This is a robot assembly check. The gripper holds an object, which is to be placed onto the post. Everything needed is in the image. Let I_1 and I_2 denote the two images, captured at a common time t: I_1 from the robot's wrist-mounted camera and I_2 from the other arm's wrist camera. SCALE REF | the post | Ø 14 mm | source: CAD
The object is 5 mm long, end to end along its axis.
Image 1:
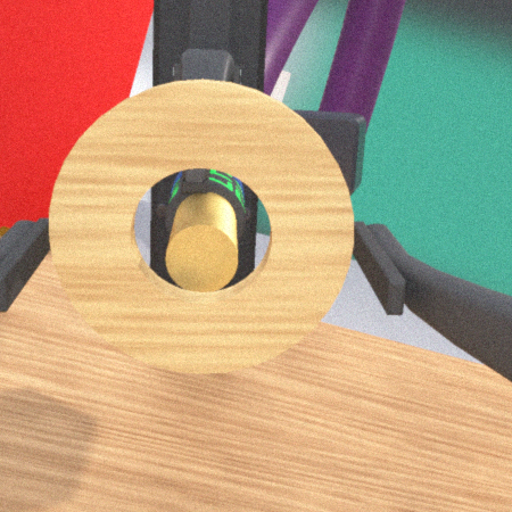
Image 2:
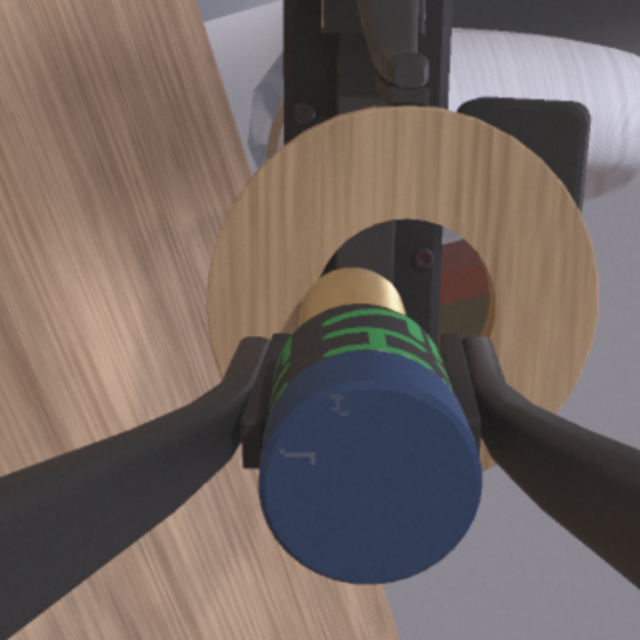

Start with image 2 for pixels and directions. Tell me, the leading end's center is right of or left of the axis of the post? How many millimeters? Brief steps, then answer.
Leading end at (405, 310), post at (351, 319)
Gap along the axis ≈ 4.1 mm
Pushed straight on, it lands at (407, 318)
Its miss has a component of 54.8 px right
Scale that way ≈ 7.51 px/mm
Offset = 54.8 / 7.51 = 7.3 mm
=> Right, 7.3 mm
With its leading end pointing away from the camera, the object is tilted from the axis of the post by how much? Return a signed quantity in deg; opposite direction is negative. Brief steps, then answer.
Leading end at (405, 310)
10 mm back along its center line: (399, 293)
If it were straight, that would be at (399, 292)
The difference has a component of 1.0 px farther from the camera
At about 6.61 px/mm, that's 1.0 / 6.61 = 0.2 mm
Its tail end leans asin(0.2 / 10) = 1° that way, so its leading end points closer to the camera
=> -1
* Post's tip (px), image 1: (201, 259)
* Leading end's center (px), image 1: (202, 229)
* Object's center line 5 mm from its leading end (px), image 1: (201, 237)
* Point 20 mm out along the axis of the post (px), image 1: (198, 299)
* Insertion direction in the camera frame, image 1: [0.00, -0.30, 0.95]
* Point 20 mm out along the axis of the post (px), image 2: (347, 283)
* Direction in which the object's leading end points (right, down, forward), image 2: [0.07, 0.30, -0.95]
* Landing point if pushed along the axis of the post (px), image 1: (203, 222)
